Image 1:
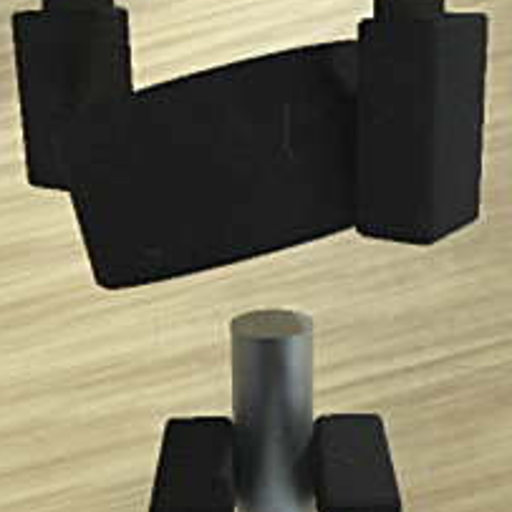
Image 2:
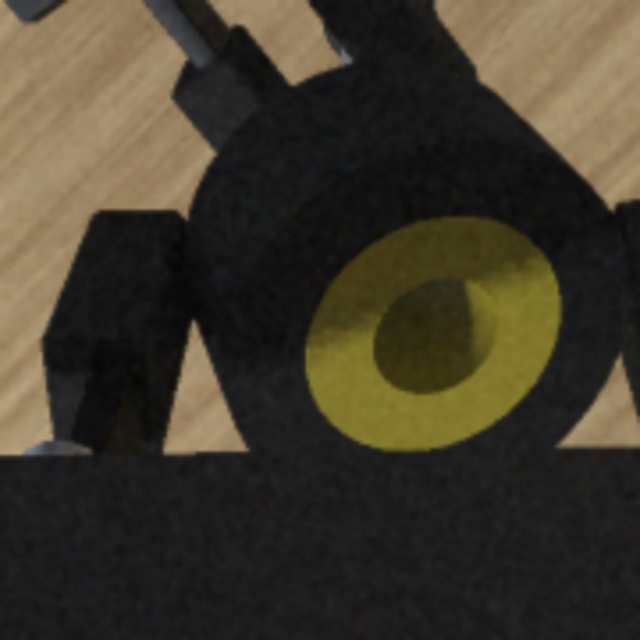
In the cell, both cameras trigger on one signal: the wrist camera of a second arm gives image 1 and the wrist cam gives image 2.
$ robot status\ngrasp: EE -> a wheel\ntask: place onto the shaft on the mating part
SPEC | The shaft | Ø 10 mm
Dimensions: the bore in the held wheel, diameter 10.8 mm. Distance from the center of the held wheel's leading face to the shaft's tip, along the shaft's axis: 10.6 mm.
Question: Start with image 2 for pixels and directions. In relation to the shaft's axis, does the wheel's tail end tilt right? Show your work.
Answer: Leading end at (368, 233)
10 mm back along its center line: (403, 287)
If it were straight, that would be at (367, 289)
The difference has a component of 36.7 px right
At about 11.71 px/mm, that's 36.7 / 11.71 = 3.1 mm
Its tail end leans asin(3.1 / 10) = 18° that way, so its leading end points left
So: Yes
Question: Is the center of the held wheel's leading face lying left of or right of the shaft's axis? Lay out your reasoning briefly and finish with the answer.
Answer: Leading end at (368, 233), shaft at (378, 224)
Gap along the axis ≈ 10.6 mm
Pushed straight on, it lands at (369, 181)
Its miss has a component of 9.7 px left
Scale that way ≈ 10.08 px/mm
Offset = 9.7 / 10.08 = 1.0 mm
So: Left
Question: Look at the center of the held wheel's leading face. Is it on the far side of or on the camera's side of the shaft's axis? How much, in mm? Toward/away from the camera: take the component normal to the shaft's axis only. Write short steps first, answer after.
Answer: Image 2: leading end at (368, 233), shaft at (378, 224)
Image 1: leading end at (251, 247), shaft at (271, 323)
Let g be the gap along the axis, d the offset away from image 2's camera, and s the offset to the right in image 2
s ≈ -1.0 mm
In image 2 it looks 0.8 mm out along the axis: 0.47 g + 0.88 d + 0.01 s = 0.8
In image 1 it looks 8.5 mm out along the axis: 0.94 g + 0.27 d + 0.2 s = 8.5
Solving: g = 10.6 mm, d = -4.8 mm
So: Camera's side, 4.8 mm
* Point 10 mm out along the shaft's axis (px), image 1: (270, 241)
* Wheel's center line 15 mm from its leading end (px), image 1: (214, 114)
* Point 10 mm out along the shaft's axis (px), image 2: (378, 275)
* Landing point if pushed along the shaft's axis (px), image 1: (253, 336)
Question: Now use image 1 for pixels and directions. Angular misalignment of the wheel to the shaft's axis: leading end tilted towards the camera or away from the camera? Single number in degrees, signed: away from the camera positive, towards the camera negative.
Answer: -12
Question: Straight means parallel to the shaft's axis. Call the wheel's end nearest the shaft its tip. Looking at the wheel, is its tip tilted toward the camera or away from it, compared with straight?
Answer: toward
